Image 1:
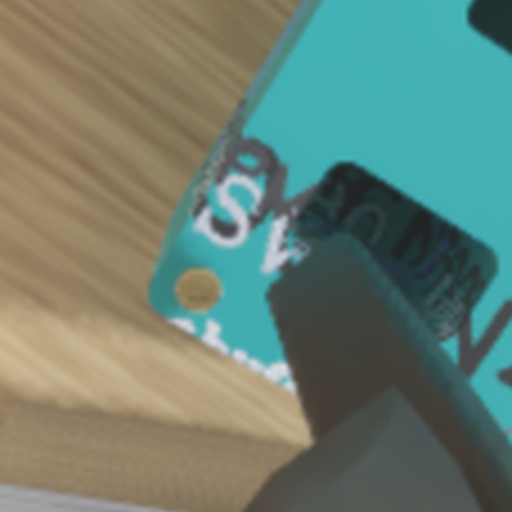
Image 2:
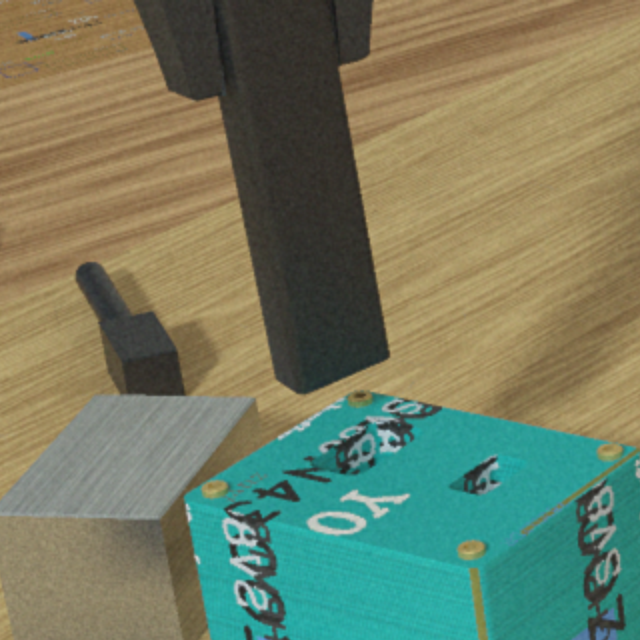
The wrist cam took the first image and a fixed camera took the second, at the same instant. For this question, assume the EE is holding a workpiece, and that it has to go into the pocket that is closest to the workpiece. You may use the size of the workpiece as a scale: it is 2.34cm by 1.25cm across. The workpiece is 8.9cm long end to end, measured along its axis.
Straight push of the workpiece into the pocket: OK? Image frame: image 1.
Not yet. Swing the workpiece's back end 5° to the left, pivoting on its tip. Turn it 20° anticlockwise, as seen from its back end. Shift the workpiece 4.7 mm to the right and 5.5 mm toward the top of the picture. Then slide it straight in.
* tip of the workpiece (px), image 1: (364, 336)
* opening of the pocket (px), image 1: (393, 253)
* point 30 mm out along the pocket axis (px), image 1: (417, 319)
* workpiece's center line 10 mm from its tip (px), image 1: (379, 364)
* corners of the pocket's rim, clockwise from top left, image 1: (338, 151), (508, 258), (445, 351), (276, 249)
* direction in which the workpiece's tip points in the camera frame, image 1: [-0.14, -0.30, 0.94]
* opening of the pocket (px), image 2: (367, 447)
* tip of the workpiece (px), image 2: (333, 367)
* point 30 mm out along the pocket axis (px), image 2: (347, 320)
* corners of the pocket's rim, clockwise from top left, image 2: (304, 465), (377, 419), (429, 430), (356, 477)
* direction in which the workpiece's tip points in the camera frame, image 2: [0.08, 0.83, 0.55]
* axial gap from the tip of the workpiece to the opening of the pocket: 17.5 mm
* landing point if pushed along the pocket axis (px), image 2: (344, 440)
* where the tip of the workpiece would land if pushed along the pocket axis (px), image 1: (355, 296)

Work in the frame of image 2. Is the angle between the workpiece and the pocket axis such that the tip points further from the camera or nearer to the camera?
further

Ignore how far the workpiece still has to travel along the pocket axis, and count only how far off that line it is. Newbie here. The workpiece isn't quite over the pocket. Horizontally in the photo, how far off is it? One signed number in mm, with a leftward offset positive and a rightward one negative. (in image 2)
+4.6 mm

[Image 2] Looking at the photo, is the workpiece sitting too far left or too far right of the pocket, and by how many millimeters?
Too far left, 4.6 mm
